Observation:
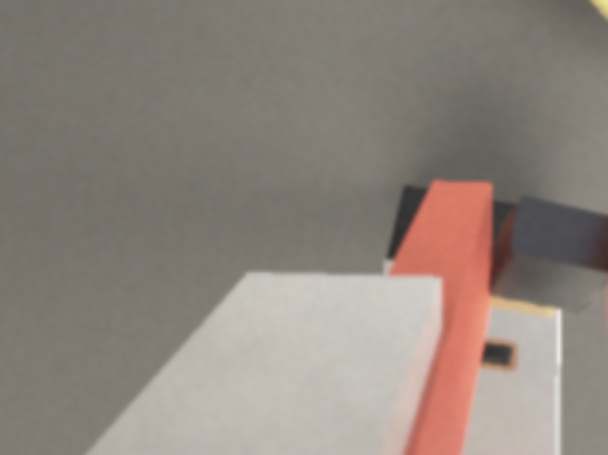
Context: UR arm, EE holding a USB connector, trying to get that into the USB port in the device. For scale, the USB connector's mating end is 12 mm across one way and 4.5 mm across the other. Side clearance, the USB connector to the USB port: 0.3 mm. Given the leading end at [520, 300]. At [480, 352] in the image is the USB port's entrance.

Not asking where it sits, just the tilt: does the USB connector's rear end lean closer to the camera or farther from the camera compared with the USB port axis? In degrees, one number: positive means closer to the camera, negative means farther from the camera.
19

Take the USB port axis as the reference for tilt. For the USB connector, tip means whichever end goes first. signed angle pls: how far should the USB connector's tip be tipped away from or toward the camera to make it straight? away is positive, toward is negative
-19°

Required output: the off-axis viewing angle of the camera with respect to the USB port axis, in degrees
36

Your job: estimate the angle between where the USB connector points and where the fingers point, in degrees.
50

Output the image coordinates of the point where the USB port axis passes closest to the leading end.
[497, 293]

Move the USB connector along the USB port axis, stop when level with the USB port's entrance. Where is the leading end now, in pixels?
[501, 358]

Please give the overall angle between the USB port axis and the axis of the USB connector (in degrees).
20
